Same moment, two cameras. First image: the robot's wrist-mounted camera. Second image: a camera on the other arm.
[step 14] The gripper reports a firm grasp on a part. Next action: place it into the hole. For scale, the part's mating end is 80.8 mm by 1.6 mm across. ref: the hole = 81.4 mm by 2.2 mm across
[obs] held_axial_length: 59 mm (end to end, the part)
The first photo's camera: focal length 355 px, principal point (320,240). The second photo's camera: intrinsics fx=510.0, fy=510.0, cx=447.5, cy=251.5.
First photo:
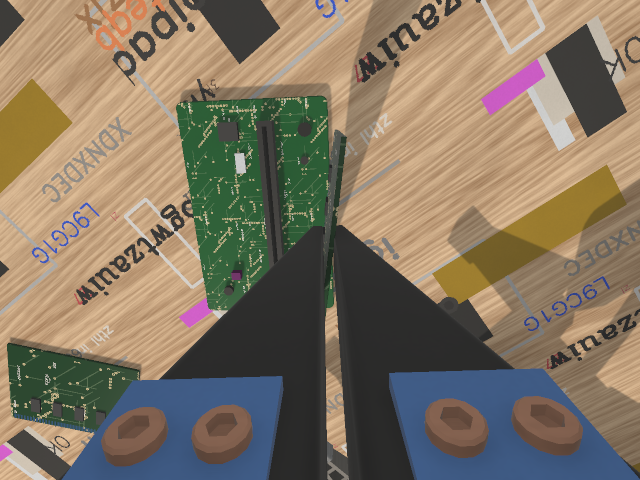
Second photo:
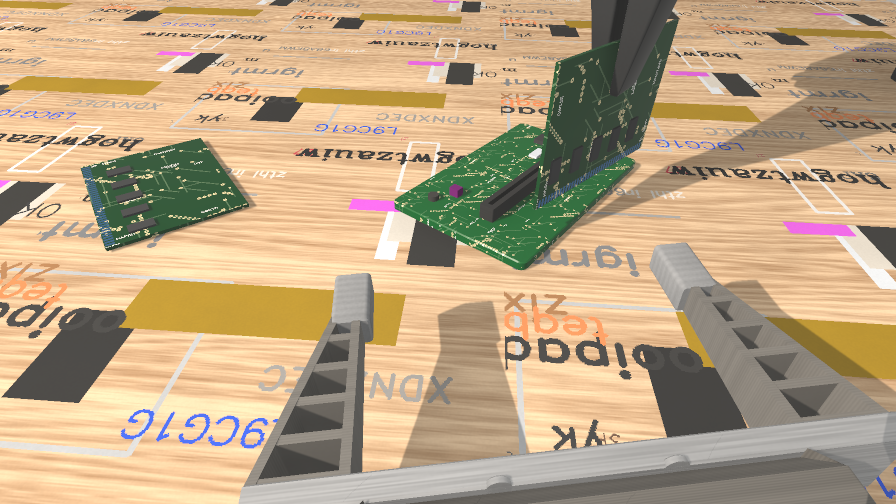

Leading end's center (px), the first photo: (326,218)
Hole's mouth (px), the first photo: (271,212)
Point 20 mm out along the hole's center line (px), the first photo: (264,223)
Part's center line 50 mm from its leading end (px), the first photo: (328,257)
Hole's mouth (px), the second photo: (538,168)
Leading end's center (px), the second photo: (591,175)
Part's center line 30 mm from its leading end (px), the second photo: (606,112)
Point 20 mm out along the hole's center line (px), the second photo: (544,130)
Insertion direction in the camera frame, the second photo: [-0.01, 0.78, 0.63]
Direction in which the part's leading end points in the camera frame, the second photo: [-0.03, 0.77, 0.64]
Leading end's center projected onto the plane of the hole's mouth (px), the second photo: (588,189)
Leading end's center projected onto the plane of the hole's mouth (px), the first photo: (326,214)

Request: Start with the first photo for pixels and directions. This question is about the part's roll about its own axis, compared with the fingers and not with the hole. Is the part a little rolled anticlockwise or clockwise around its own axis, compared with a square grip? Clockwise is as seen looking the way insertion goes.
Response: Clockwise

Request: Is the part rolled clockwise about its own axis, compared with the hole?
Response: Yes

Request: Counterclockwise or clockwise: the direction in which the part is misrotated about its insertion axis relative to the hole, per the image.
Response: clockwise

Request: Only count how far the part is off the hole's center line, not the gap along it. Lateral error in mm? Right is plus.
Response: 26 mm

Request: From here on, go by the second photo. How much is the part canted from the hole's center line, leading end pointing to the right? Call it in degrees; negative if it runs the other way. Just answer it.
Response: -1

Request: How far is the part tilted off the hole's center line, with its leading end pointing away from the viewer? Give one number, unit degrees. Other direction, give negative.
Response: 1
